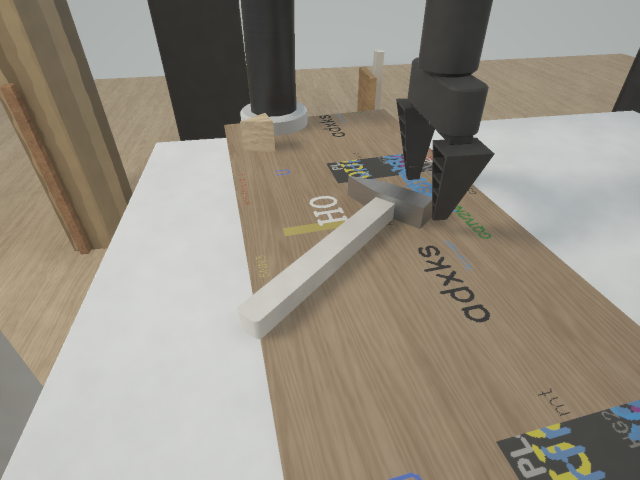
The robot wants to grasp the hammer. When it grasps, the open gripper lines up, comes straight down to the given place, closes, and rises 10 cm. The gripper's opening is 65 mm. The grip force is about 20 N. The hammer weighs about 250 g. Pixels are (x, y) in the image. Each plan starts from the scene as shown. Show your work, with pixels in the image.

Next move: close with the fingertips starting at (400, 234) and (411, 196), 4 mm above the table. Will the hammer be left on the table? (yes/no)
Way in: clear.
The fingers overlap it by 17 mm from their tips.
Width at the pads: 25 mm
Once gripped, the pads press on it about 5° from head-on.
Weight: about 250 g
Center of mass: (386, 207), 19 mm horizontally from the middle of where it's gripped
The pads can hold that.
Answer: no

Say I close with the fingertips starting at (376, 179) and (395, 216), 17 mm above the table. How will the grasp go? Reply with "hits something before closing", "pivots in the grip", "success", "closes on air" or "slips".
Way in: clear.
The fingers overlap it by 4 mm from their tips.
Width at the pads: 33 mm
Once gripped, the pads press on it about 5° from head-on.
Weight: about 250 g
Center of mass: (386, 207), 14 mm horizontally from the middle of where it's gripped
The pads can hold that.
Answer: success

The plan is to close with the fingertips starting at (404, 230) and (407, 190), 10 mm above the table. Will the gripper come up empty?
Way in: clear.
The fingers overlap it by 11 mm from their tips.
Width at the pads: 28 mm
Once gripped, the pads press on it head-on.
Weight: about 250 g
Center of mass: (386, 207), 17 mm horizontally from the middle of where it's gripped
The pads can hold that.
Answer: No.

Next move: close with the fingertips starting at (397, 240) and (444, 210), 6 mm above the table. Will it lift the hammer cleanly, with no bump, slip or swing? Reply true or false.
Way in: clear.
The fingers overlap it by 15 mm from their tips.
Width at the pads: 21 mm
Once gripped, the pads press on it head-on.
Weight: about 250 g
Center of mass: (386, 207), 34 mm horizontally from the middle of where it's gripped
The pads can hold that.
Answer: true
